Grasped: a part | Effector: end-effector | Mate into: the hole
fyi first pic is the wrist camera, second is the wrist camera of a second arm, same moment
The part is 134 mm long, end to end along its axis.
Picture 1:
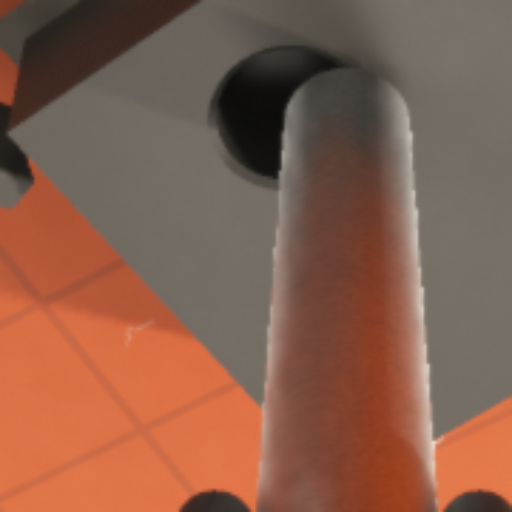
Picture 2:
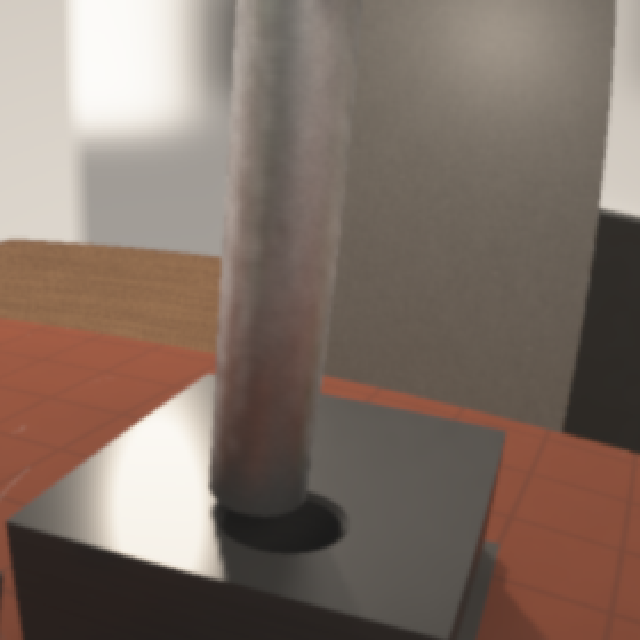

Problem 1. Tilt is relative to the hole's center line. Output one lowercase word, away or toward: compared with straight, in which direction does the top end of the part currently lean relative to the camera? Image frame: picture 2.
toward

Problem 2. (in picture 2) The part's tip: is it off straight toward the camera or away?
Away, by 4°.

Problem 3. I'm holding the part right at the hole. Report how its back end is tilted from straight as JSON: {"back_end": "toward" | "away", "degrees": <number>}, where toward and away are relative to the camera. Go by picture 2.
{"back_end": "toward", "degrees": 4}

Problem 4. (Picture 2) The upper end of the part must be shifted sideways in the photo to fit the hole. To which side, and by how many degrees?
Left, 3°

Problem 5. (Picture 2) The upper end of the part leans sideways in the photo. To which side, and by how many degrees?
Right, 3°

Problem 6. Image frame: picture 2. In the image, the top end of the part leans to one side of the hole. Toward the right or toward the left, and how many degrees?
Toward the right, 3°

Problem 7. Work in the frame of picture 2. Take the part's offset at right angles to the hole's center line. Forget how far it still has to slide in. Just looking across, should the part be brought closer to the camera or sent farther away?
closer

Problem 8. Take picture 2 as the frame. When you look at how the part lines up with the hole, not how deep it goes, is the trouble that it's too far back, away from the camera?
Yes

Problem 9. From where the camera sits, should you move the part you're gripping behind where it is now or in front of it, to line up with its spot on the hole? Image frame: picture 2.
In front

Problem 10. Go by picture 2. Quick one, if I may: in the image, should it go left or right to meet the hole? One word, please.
right
